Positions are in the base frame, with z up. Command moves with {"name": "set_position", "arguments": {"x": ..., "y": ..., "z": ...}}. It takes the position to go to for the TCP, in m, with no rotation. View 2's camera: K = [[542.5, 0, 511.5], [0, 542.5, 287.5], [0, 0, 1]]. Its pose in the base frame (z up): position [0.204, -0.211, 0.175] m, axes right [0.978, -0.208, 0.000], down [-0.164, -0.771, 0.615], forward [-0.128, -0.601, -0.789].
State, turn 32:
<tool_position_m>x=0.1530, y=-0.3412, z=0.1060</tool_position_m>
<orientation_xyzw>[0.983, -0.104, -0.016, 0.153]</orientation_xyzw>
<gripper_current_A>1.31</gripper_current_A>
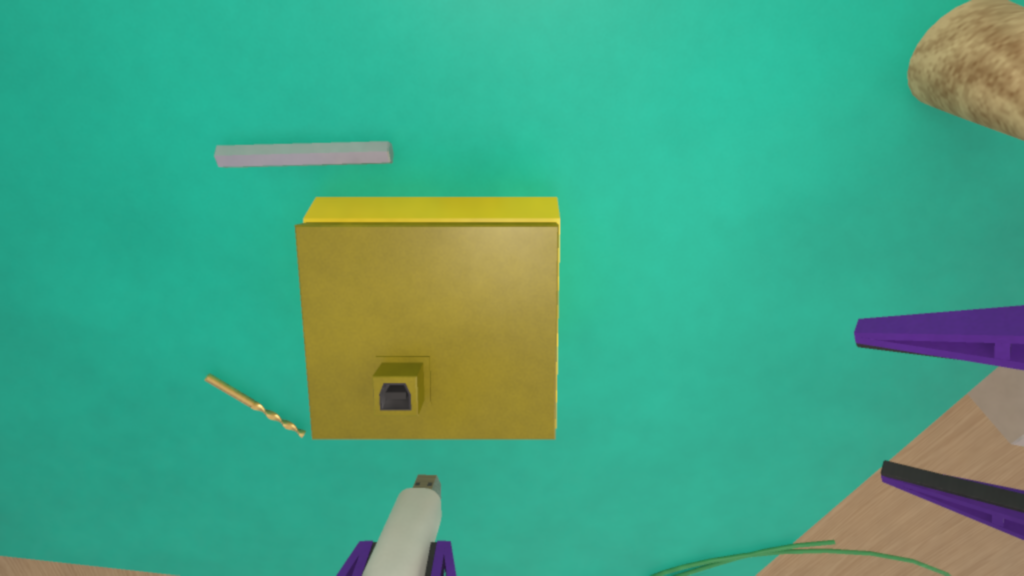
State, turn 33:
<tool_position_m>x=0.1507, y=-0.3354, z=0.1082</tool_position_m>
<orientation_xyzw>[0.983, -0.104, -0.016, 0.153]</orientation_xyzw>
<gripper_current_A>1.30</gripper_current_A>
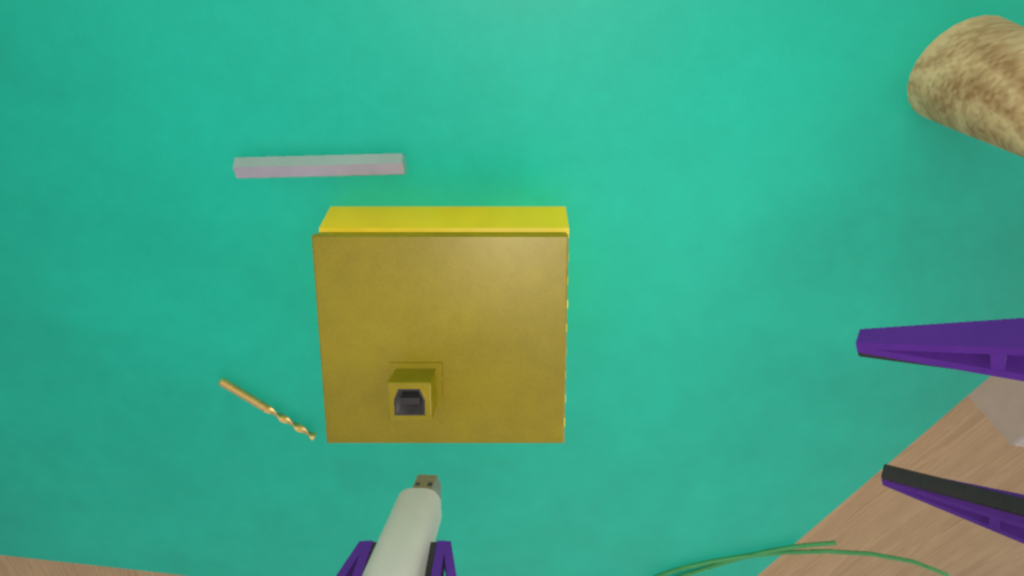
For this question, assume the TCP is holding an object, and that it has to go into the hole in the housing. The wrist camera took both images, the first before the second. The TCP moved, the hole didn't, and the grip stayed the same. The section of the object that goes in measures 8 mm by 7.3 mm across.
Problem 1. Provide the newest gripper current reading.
1.30 A
